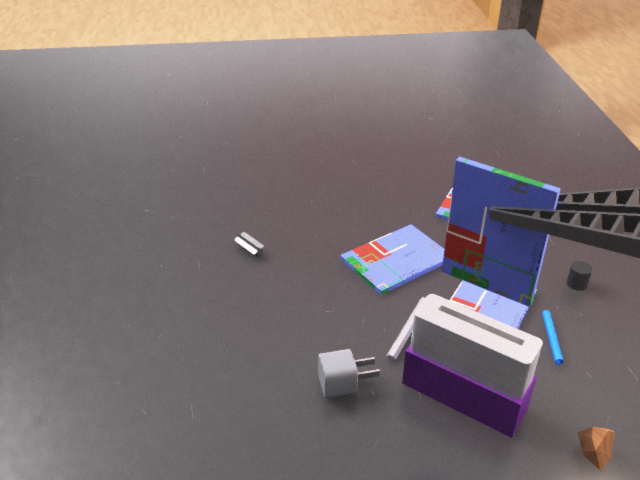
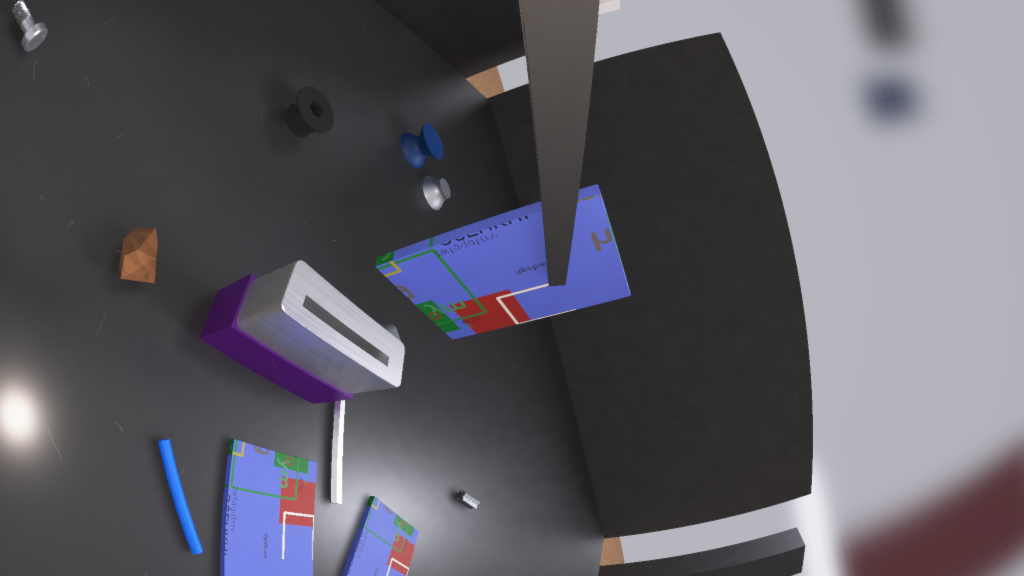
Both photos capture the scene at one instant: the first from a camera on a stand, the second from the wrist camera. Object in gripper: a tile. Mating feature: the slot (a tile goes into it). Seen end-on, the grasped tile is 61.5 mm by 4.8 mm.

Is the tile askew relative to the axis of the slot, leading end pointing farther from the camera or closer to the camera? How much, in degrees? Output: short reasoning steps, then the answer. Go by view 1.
Leading end at (485, 287)
50 mm back along its center line: (497, 225)
If it were straight, that would be at (497, 225)
The difference has a component of 0.6 px closer to the camera
At about 0.94 px/mm, that's 0.6 / 0.94 = 0.6 mm
Its back end leans asin(0.6 / 50) = 1° that way, so its leading end points farther from the camera
=> 1° farther
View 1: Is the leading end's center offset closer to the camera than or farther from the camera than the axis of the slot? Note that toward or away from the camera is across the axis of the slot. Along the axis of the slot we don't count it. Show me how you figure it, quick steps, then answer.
View 1: leading end at (485, 287), slot at (480, 324)
View 2: leading end at (418, 303), slot at (349, 334)
Let g be the gap along the axis, d the offset away from view 1's camera, and s the offset to the right in view 1
s ≈ -1.2 mm
In view 1 it looks 24.7 mm out along the axis: 0.73 g + 0.68 d = 24.7
In view 2 it looks -6.0 mm across the axis (down is positive): 0.94 d - 0.35 s = -6.0
Solving: g = 40.2 mm, d = -6.8 mm
=> closer
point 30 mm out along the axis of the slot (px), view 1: (486, 292)
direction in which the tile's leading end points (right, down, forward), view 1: [0.01, 0.79, 0.61]
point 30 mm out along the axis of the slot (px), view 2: (398, 322)
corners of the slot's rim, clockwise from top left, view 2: (306, 294), (389, 356), (387, 366), (302, 306)
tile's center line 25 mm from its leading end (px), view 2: (468, 288)
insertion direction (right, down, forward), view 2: [-0.92, 0.24, 0.30]
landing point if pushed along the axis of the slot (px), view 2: (351, 321)
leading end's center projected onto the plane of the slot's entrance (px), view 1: (477, 331)
